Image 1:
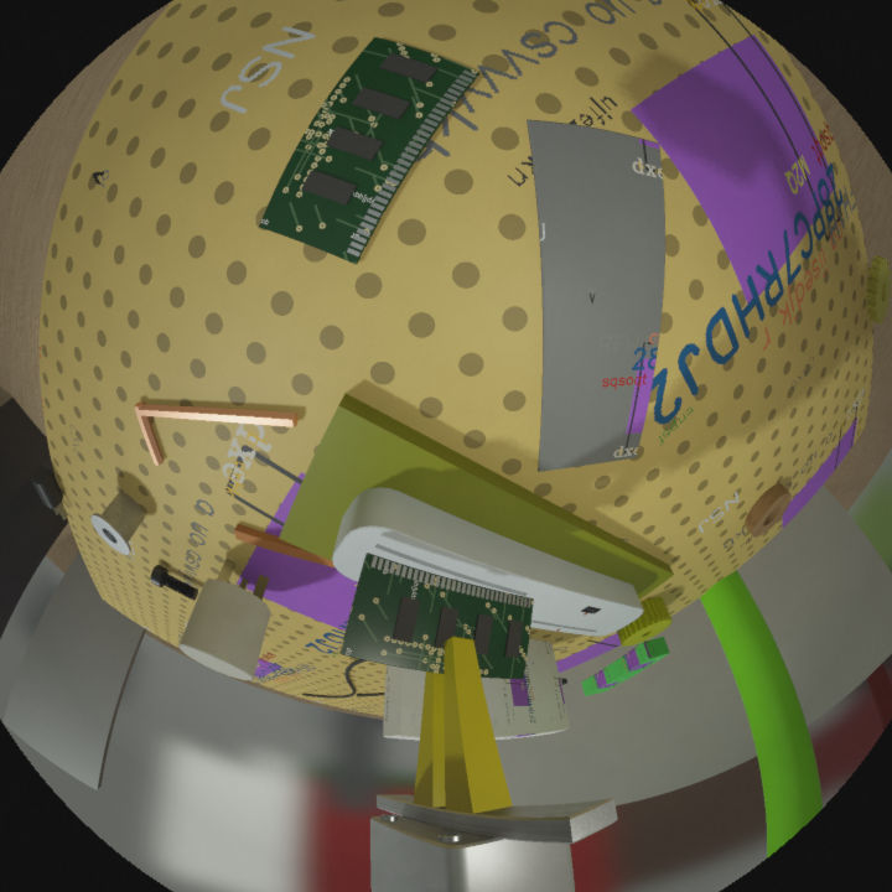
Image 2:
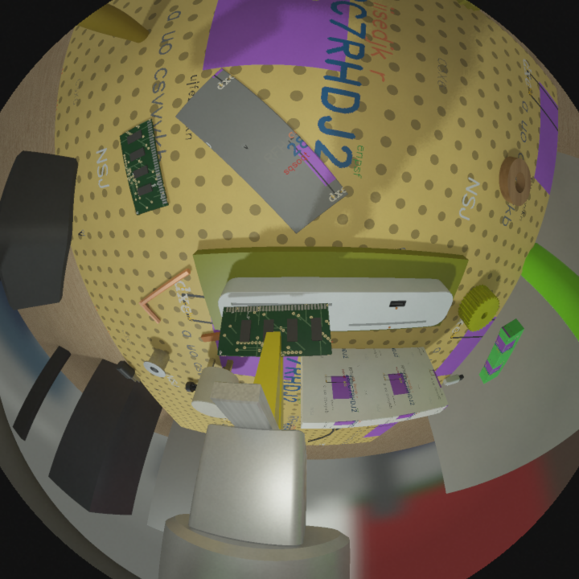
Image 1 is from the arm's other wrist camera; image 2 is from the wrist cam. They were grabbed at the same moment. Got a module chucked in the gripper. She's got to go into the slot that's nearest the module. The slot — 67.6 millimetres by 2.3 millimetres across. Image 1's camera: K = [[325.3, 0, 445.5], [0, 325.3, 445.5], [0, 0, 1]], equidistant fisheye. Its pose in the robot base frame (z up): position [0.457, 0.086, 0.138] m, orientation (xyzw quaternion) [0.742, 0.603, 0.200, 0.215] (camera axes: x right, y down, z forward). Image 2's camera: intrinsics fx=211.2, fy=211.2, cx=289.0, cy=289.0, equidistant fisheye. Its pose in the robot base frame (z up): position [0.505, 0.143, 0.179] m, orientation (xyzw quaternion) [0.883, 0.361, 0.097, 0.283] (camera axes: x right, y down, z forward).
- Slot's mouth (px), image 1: [460, 575]
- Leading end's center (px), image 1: [460, 581]
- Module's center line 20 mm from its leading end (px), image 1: [449, 638]
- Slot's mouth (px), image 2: [280, 304]
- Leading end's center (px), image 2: [274, 305]
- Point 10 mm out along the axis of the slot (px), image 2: [279, 314]
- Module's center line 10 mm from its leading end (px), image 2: [273, 320]
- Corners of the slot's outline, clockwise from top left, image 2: [231, 302], [331, 303], [330, 306], [232, 305]
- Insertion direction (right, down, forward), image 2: [0.03, -0.57, 0.82]
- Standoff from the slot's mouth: 0.0057 m
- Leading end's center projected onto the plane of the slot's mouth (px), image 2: [274, 300]
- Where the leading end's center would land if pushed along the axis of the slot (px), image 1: [459, 567]
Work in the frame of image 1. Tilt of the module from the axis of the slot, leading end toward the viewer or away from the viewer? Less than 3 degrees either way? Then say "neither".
Toward
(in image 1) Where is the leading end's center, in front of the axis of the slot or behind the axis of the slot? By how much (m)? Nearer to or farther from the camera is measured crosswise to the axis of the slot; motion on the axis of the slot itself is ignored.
In front, 0.0052 m
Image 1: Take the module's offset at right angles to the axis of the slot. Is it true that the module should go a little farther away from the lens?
Yes
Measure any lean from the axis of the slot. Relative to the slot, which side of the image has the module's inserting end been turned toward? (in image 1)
Right
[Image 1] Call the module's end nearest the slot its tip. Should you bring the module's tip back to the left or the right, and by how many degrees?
The left, 14°
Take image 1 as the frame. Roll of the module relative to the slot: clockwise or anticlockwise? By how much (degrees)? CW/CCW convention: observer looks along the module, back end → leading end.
Anticlockwise, 4 degrees
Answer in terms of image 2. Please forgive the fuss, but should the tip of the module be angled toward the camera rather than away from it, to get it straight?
No
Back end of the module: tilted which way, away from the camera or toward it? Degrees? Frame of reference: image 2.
Away from the camera, 24°
